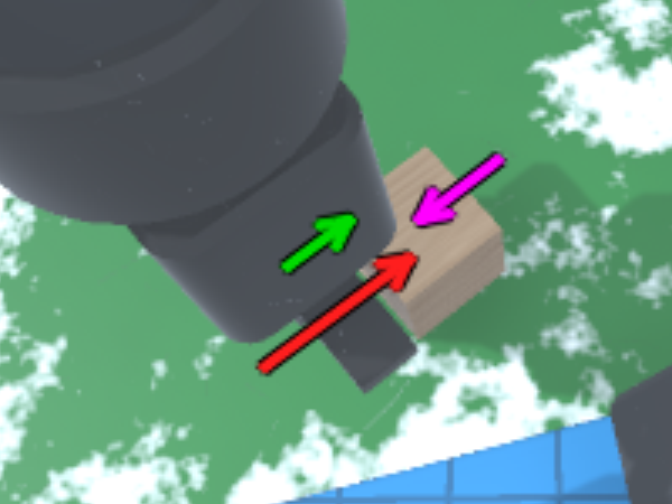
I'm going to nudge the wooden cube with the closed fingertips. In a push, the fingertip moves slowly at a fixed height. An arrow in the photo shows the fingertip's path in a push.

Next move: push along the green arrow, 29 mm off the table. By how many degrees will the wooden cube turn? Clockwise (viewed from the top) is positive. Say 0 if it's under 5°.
11
